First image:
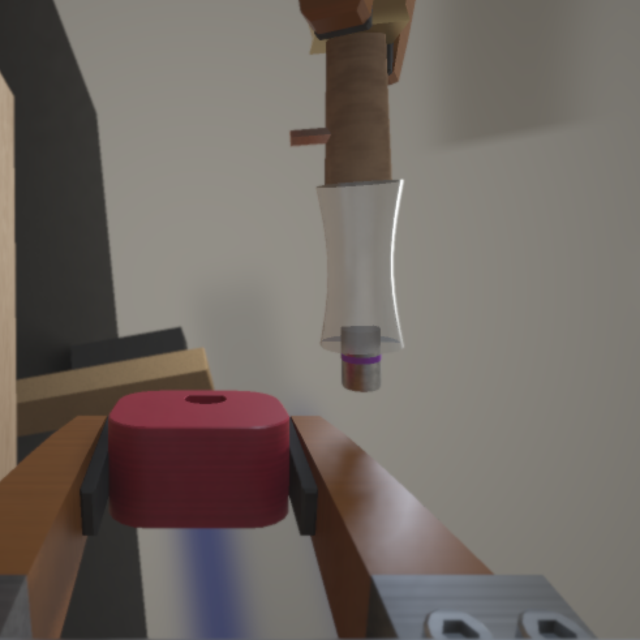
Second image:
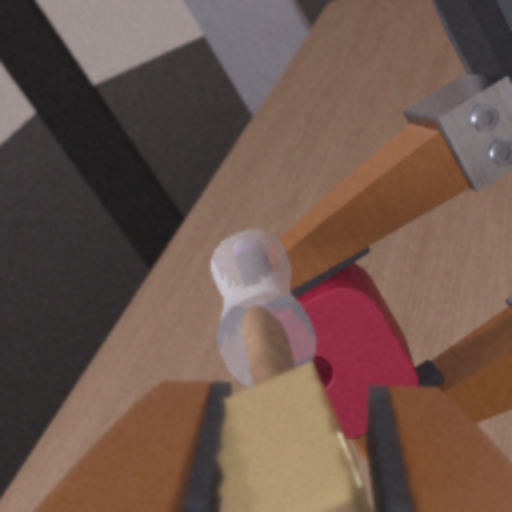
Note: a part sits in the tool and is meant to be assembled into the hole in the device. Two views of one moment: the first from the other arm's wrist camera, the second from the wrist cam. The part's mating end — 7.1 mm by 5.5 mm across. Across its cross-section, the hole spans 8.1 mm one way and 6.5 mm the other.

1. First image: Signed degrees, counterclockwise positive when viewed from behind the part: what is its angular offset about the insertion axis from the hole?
-7
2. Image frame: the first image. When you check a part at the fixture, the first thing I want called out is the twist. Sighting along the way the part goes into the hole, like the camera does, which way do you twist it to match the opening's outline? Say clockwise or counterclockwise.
counterclockwise
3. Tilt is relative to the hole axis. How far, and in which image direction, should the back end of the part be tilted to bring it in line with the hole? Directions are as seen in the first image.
2° to the right
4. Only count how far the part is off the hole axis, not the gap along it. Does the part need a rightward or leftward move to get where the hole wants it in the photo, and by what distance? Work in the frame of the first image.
Leftward, 29.3 mm
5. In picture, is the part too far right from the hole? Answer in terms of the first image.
Yes
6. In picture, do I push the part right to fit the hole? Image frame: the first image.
No
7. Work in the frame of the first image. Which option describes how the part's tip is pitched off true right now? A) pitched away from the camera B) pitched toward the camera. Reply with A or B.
A
